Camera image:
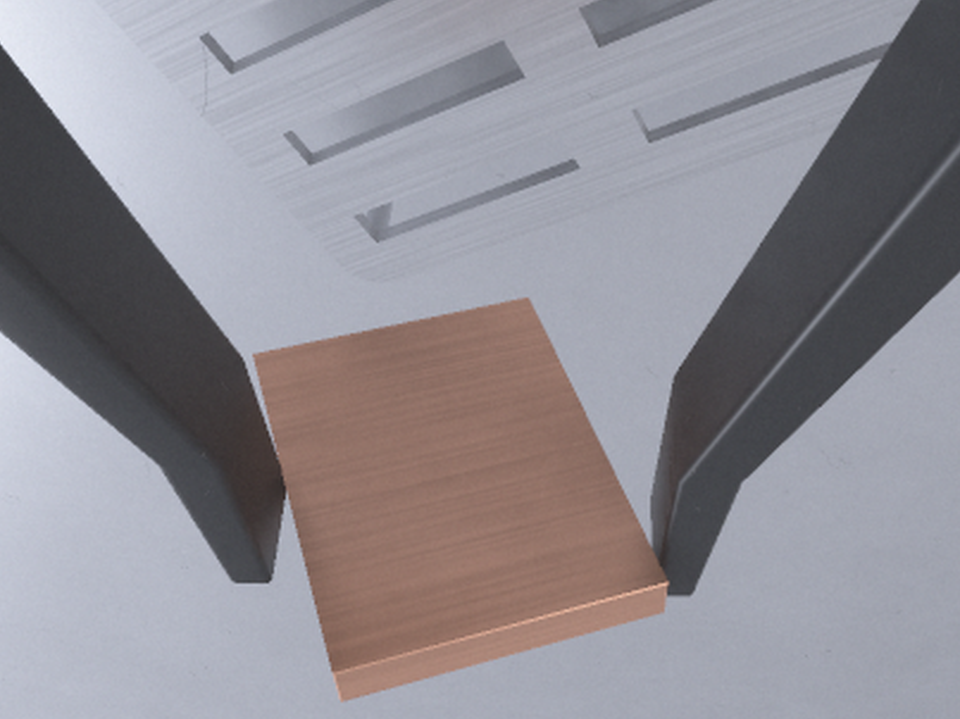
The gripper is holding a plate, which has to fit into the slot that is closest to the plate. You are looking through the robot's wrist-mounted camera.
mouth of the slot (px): (400,106)
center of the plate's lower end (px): (396,340)
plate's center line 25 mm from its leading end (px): (436,449)
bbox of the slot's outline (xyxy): [282, 40, 525, 165]
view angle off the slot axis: 40°
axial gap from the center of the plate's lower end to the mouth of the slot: 47.6 mm
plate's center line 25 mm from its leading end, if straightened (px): (381,473)
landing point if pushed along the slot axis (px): (420,131)
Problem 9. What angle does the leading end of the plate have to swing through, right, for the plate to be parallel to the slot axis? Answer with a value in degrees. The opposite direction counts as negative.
17
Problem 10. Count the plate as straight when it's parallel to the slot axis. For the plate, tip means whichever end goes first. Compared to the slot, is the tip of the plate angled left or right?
Left.
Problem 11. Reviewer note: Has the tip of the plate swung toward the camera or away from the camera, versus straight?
The tip has swung 13° away from the camera.
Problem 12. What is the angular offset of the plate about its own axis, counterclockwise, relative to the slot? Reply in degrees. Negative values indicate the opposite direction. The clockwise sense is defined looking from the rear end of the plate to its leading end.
-28
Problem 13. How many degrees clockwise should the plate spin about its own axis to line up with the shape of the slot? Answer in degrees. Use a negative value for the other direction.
-28
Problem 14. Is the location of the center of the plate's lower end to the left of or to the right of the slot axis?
right
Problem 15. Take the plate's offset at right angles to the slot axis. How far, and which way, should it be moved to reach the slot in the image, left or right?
3.8 mm left
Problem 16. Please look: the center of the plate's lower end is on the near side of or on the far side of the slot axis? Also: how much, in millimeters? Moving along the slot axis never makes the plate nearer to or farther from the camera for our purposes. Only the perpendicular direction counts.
4.5 mm to the far side
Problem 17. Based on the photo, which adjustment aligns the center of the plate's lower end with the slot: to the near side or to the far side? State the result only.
near side
